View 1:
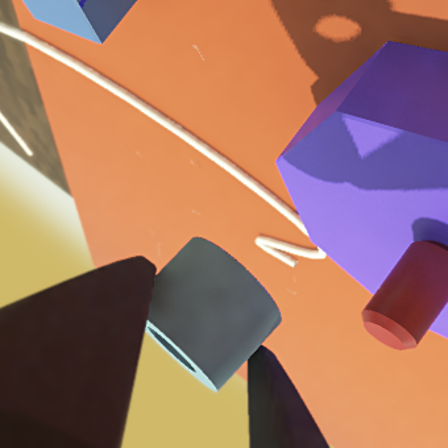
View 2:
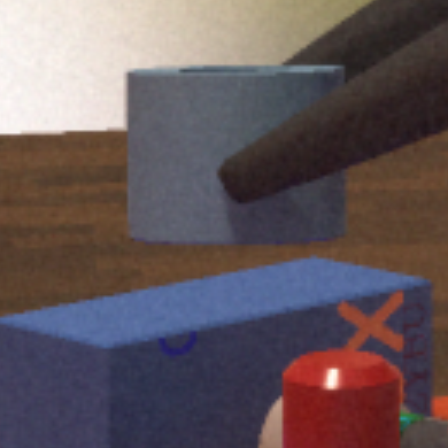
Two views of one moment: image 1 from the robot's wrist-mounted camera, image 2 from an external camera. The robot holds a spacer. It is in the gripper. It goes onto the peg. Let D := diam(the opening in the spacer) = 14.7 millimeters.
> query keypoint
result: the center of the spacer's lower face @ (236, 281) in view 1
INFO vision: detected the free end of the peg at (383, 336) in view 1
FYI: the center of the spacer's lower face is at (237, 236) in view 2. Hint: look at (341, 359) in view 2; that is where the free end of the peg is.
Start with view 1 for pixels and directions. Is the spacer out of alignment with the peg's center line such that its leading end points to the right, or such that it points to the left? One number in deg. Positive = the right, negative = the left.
6
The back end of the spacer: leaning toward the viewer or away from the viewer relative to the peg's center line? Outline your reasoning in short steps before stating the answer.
If it were straight, the spacer would be seen about 77° from end-on
It's seen about 76° from end-on
Its back end leans 77 - 76 = 1° toward the viewer, so its leading end points away from the viewer
Final answer: toward
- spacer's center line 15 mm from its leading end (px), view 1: (190, 329)
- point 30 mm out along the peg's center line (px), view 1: (304, 447)
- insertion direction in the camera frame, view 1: [0.59, -0.80, 0.08]
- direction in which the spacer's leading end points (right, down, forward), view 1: [0.68, -0.73, 0.10]
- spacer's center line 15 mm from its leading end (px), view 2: (235, 118)
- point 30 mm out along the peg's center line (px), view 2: (338, 111)
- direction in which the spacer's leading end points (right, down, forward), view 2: [0.02, 1.00, 0.04]
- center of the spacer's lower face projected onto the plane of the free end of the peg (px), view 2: (238, 306)
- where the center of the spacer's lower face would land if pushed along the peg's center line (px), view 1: (259, 249)
